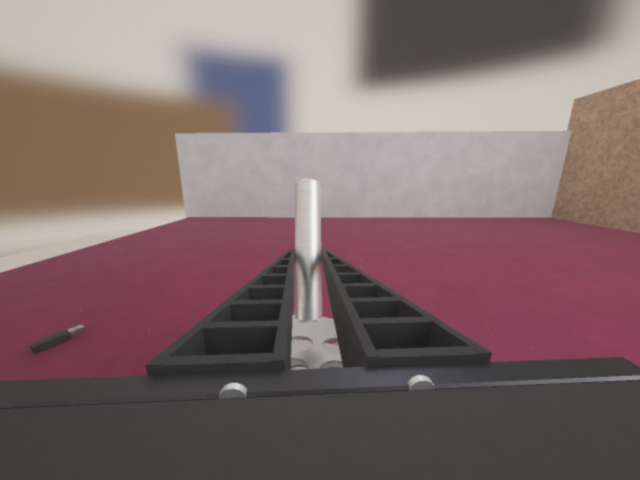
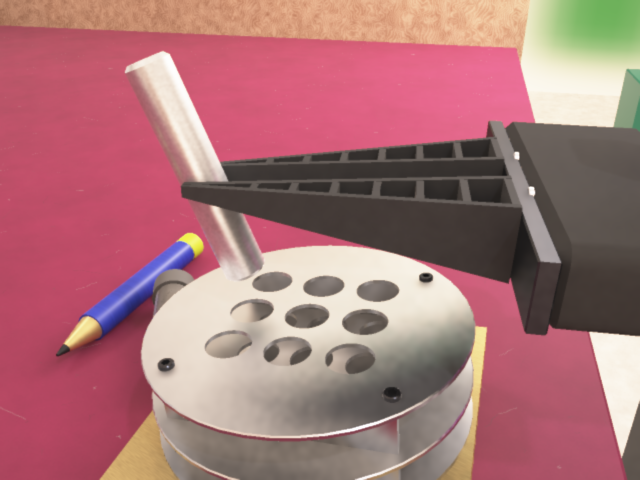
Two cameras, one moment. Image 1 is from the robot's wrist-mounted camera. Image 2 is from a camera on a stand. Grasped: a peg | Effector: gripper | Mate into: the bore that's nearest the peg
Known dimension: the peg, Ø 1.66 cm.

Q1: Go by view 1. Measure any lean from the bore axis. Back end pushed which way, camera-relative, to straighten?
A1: Toward the camera.
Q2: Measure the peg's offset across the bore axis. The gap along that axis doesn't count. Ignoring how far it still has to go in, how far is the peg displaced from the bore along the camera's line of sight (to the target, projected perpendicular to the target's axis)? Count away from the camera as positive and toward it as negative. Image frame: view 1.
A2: +2 mm
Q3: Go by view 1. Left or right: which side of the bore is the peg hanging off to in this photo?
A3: right
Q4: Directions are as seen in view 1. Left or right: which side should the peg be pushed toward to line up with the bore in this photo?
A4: left
